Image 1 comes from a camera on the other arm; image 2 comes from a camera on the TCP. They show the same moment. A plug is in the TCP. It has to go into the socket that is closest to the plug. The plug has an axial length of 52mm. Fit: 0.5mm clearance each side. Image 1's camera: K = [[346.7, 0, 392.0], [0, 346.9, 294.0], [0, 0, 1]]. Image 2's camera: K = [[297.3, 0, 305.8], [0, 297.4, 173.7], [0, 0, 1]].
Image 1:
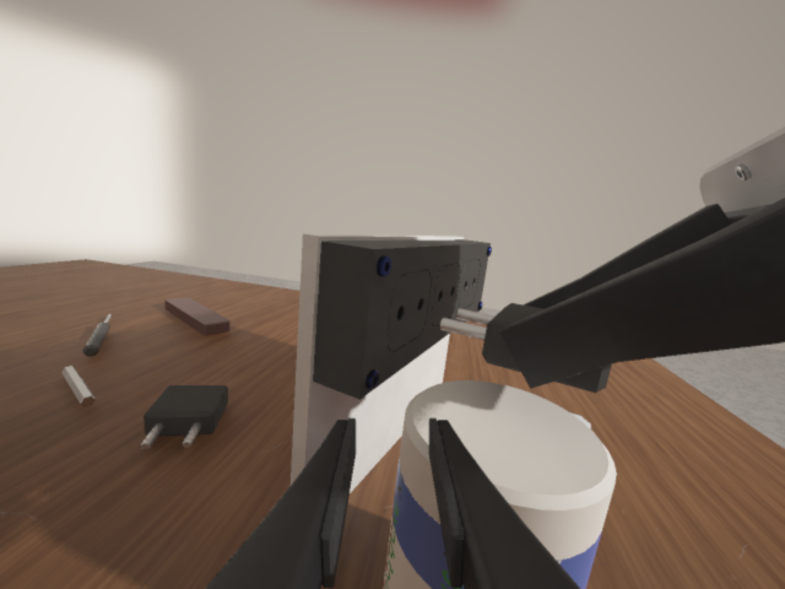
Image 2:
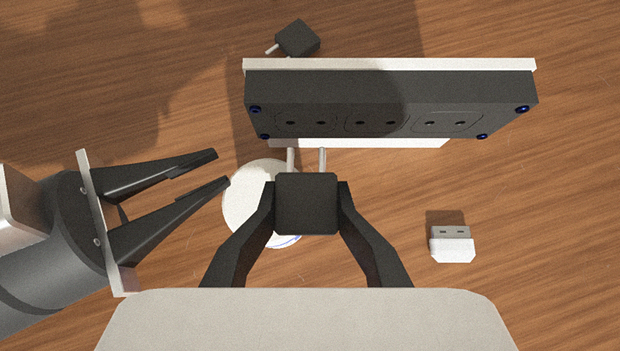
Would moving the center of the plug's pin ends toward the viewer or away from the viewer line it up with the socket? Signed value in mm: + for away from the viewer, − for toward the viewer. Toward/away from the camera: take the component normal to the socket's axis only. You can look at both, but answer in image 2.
-0.3
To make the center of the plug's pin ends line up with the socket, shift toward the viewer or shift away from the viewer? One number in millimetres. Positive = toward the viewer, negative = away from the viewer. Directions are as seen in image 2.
0.3
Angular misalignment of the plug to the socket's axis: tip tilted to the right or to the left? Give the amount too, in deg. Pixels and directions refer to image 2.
0 degrees
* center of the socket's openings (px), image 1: (411, 308)
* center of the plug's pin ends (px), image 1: (449, 318)
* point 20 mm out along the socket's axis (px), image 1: (459, 319)
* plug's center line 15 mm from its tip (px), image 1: (489, 327)
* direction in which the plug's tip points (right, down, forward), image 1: [-0.88, -0.19, 0.44]
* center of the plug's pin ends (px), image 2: (306, 147)
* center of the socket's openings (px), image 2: (305, 123)
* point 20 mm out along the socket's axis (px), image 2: (305, 153)
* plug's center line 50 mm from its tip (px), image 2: (306, 231)
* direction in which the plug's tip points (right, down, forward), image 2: [0.00, -0.96, 0.26]
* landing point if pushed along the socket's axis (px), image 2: (306, 123)
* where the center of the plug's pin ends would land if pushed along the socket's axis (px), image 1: (411, 309)
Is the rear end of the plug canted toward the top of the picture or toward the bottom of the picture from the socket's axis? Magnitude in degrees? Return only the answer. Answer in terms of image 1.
0 degrees
